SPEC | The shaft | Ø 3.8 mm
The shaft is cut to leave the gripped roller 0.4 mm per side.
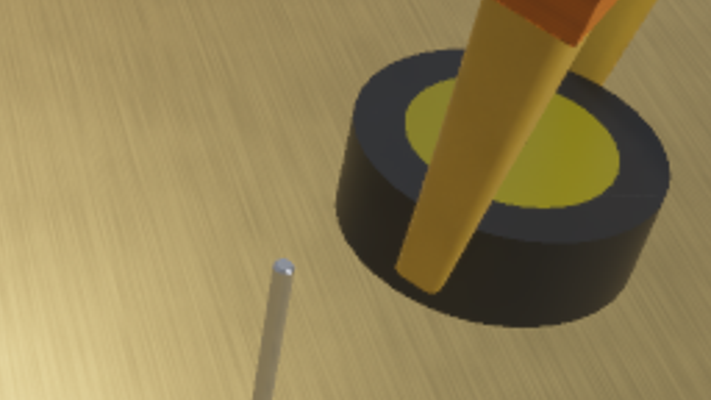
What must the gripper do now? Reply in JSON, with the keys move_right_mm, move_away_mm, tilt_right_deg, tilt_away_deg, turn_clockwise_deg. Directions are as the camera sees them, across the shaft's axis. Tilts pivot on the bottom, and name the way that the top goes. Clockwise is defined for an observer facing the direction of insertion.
{"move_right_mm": -31.8, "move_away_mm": -13.7, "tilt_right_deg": -1, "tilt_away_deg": -2, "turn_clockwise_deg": 0}
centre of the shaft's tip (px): x=284, y=264
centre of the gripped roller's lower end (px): x=484, y=227
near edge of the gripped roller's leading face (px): x=468, y=324
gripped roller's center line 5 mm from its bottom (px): x=491, y=203
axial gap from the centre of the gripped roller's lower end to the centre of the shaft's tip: 6.2 mm
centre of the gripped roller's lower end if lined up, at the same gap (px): x=289, y=235
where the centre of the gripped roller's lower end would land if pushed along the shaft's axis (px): x=475, y=255
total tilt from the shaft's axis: 2°
